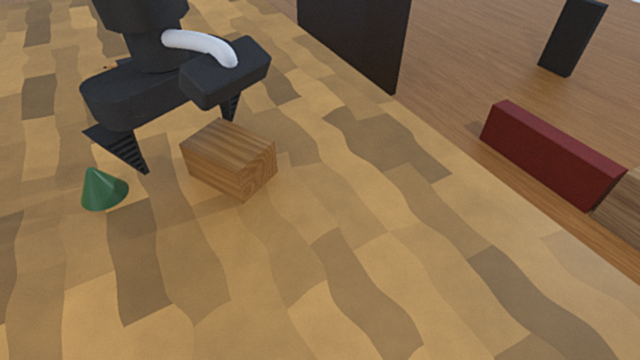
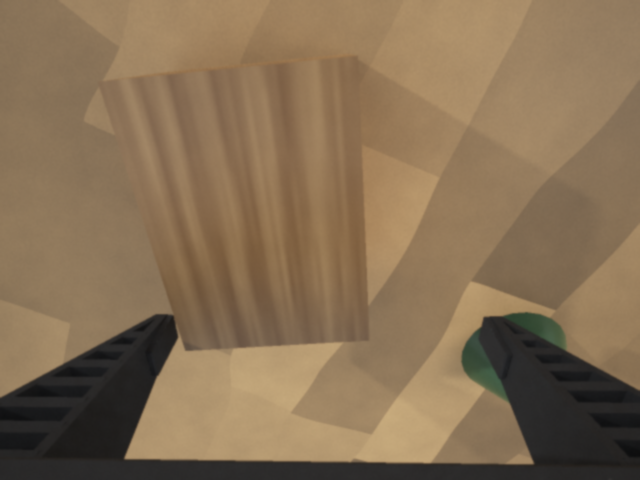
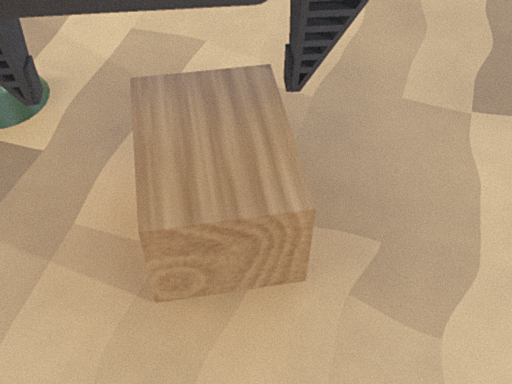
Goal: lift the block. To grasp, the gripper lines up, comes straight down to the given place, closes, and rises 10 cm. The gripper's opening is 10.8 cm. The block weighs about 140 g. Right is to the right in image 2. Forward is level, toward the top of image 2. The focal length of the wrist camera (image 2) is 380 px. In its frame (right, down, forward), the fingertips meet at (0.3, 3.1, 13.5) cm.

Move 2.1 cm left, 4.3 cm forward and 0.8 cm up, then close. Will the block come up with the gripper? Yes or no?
Yes

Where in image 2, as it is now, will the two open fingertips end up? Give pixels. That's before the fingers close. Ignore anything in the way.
(69, 226) and (443, 226)

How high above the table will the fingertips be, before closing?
4.4 cm
